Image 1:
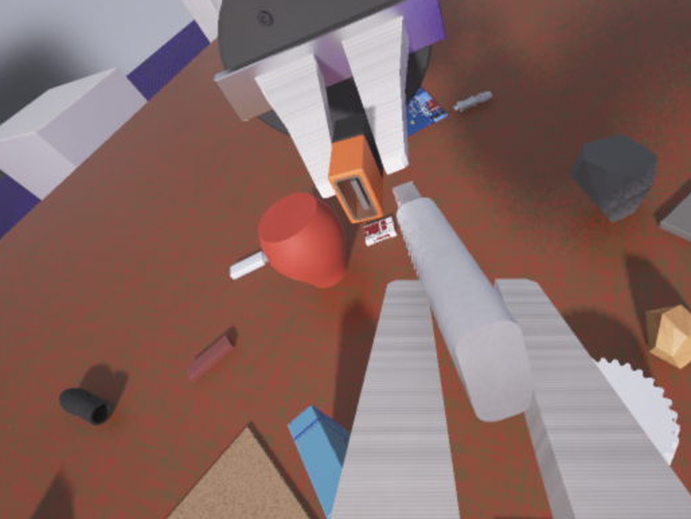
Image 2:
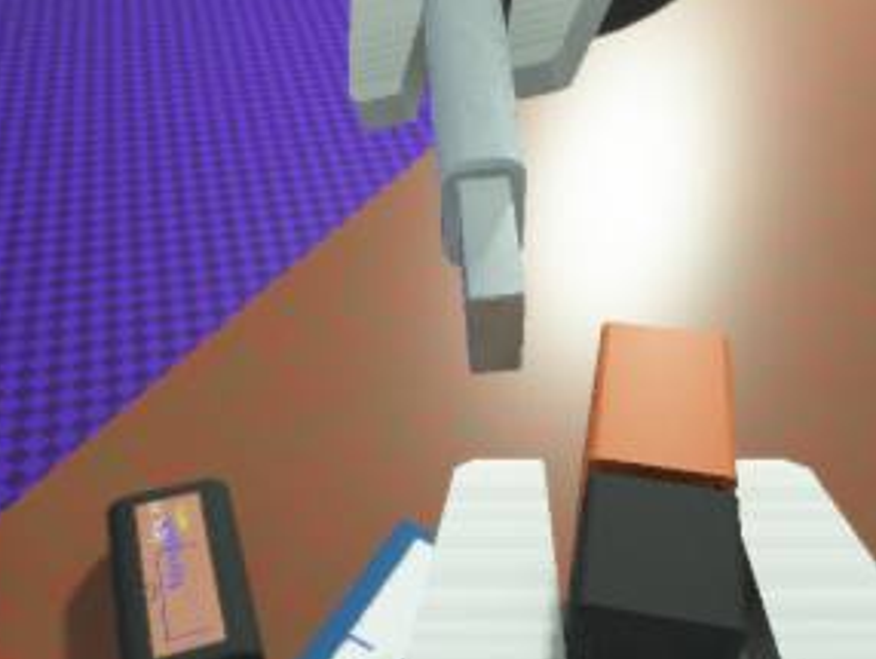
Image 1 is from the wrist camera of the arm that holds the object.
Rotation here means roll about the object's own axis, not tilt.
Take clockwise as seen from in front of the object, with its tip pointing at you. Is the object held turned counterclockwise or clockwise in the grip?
clockwise

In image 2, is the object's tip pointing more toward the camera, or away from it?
toward

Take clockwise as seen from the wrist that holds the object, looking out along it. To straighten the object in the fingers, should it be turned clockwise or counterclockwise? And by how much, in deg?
clockwise, 18 degrees

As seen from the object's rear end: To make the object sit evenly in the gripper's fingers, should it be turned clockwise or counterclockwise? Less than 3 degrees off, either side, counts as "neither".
clockwise
